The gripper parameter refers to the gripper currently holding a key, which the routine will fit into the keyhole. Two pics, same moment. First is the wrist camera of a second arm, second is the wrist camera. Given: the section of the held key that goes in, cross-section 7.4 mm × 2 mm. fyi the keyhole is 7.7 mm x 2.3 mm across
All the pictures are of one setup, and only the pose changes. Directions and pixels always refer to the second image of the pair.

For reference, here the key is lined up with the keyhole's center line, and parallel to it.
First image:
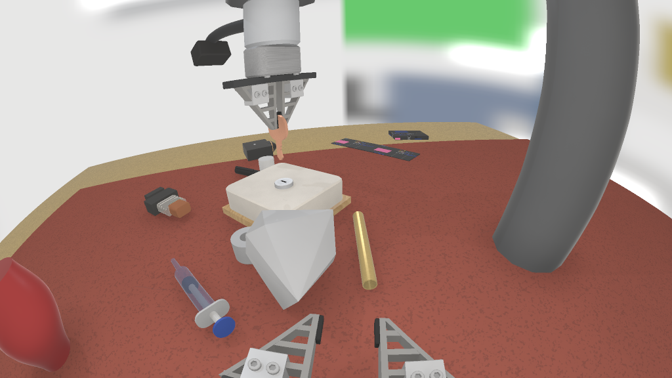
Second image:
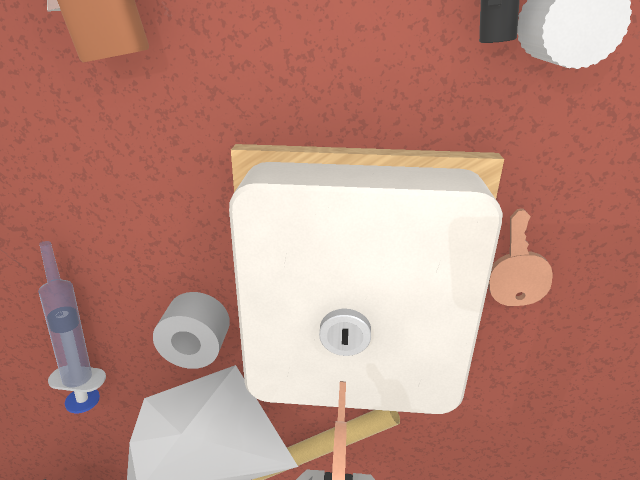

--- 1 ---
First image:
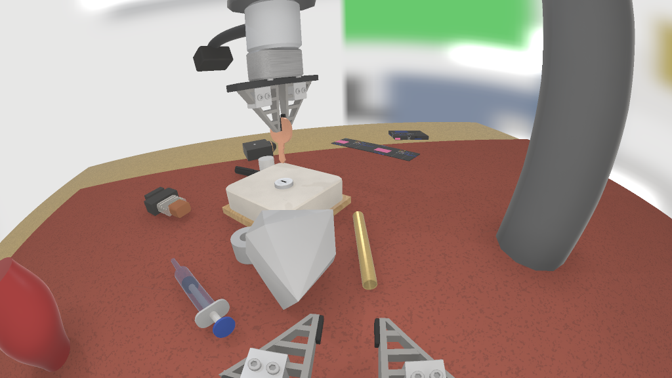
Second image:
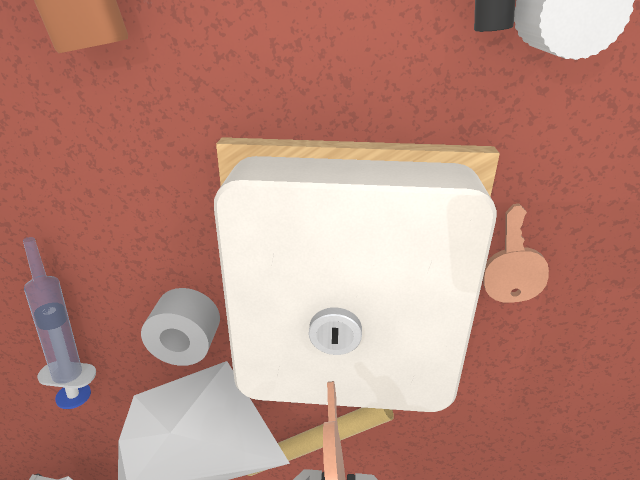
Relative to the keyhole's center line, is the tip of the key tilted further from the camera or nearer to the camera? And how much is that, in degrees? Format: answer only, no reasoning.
2.5 degrees further

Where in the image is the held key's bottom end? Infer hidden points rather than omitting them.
(331, 383)

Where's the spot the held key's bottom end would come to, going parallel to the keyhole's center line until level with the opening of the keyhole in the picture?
(334, 340)
